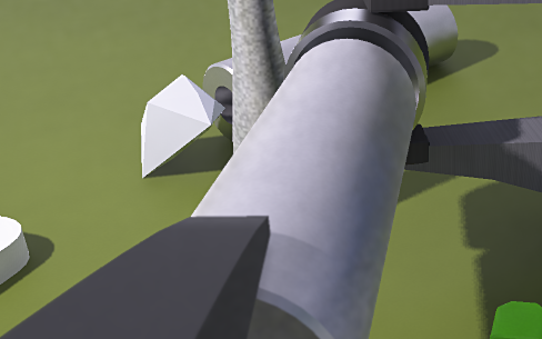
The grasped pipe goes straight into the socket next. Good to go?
Yes. It's lined up and straight, so guide it straight in.
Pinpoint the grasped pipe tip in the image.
(350, 103)
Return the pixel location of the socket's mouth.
(354, 90)
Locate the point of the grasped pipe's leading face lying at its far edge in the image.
(332, 160)
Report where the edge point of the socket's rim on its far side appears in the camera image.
(337, 146)
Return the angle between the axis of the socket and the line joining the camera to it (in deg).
20.3
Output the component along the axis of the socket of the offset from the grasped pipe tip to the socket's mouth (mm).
10
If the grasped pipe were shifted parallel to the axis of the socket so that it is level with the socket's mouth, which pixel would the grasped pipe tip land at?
(354, 90)
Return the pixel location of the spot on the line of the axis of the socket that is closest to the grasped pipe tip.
(350, 103)
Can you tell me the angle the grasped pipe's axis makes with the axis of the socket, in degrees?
2.2
